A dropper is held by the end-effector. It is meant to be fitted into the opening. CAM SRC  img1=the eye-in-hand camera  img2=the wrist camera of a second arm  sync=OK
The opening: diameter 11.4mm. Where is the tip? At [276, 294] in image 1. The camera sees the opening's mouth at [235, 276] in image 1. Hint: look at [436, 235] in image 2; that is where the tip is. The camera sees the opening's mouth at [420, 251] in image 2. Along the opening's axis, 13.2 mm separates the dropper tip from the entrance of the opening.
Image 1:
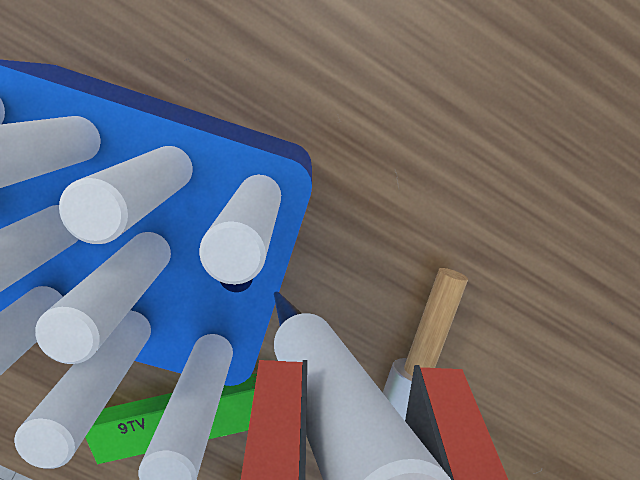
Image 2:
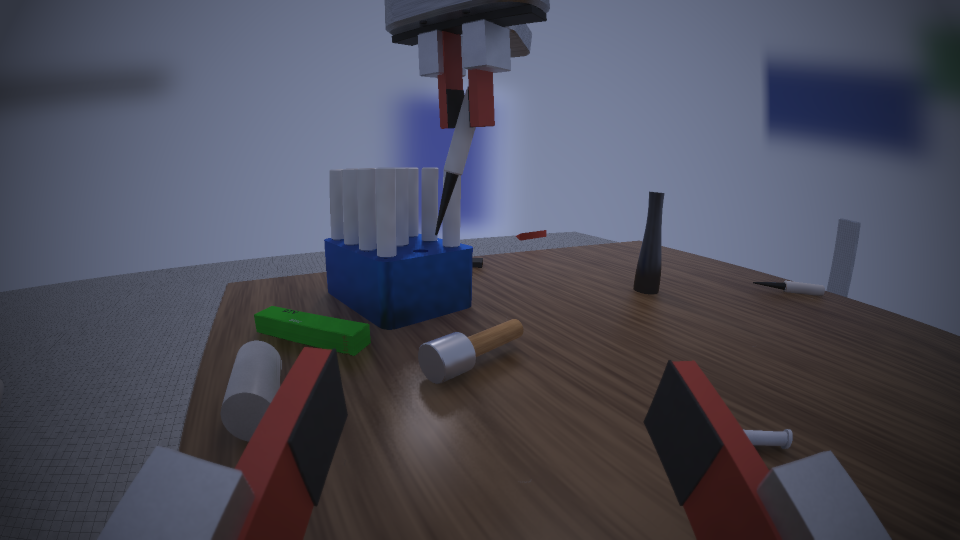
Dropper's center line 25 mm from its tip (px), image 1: [289, 317]
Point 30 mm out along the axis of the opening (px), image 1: [220, 314]
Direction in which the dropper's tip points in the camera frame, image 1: [-0.22, -0.13, 0.97]
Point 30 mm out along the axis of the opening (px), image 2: [420, 210]
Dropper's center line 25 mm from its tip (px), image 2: [445, 200]
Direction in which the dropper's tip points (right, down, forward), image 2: [-0.27, 0.94, 0.22]
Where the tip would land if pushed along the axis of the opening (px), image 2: [436, 253]
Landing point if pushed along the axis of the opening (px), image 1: [279, 278]
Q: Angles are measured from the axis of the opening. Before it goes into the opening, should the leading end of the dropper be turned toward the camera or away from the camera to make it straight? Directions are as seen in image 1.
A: toward
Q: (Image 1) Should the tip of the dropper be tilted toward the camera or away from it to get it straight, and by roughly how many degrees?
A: Toward the camera, 11°
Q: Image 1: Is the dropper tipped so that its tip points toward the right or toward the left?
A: Its tip points toward the left.
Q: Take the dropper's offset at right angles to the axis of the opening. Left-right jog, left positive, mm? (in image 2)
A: 11 mm
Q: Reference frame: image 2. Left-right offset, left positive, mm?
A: -11 mm
